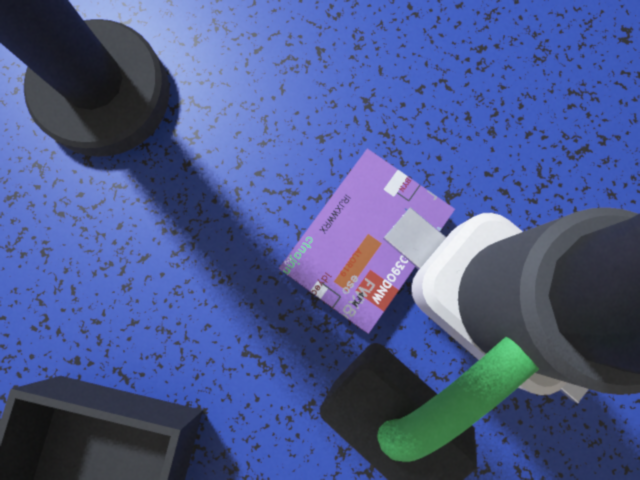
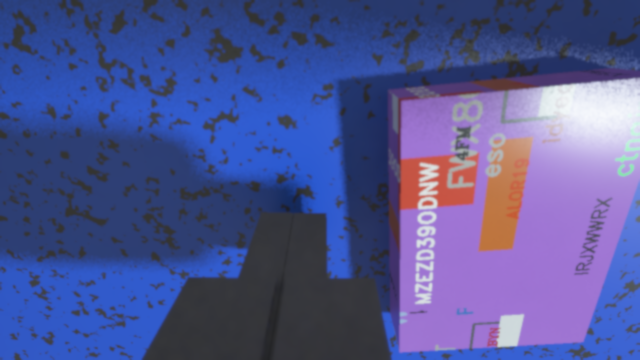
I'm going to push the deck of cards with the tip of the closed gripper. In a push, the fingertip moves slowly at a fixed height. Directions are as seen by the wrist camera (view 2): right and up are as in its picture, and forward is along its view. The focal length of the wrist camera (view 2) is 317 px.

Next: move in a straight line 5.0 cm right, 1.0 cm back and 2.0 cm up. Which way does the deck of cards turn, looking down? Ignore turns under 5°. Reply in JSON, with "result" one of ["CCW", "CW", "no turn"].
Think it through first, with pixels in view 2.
The push goes from [295, 239] to [447, 182].
In view 2, it goes mostly right.
The center of mass is at [493, 226].
The push's line passes above the center of mass.
Pushing right, above the center of mass, turns it clockwise.
Answer: {"result": "CW"}

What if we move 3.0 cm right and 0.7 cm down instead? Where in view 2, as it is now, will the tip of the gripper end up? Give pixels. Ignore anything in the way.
[378, 260]
